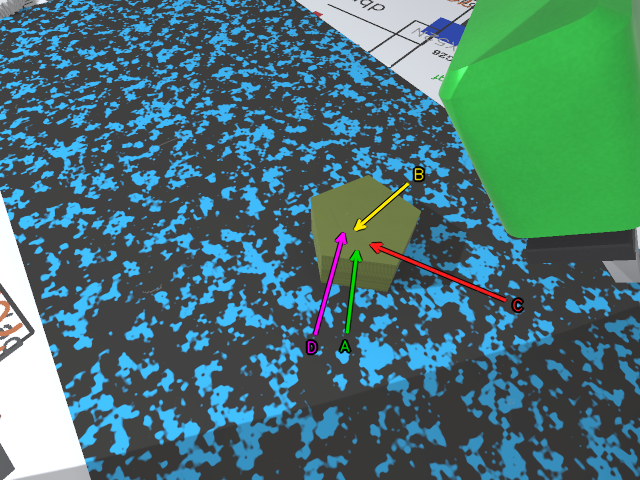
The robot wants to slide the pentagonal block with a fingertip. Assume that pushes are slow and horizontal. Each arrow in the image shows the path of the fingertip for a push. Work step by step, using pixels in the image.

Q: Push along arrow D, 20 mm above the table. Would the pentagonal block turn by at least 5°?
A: Center of mass: (360, 234)
Path: (315, 333) to (343, 234)
Looking along the push, its line passes 8 mm left of the center of mass.
Pushing on the left turns it clockwise.
Answer: Yes
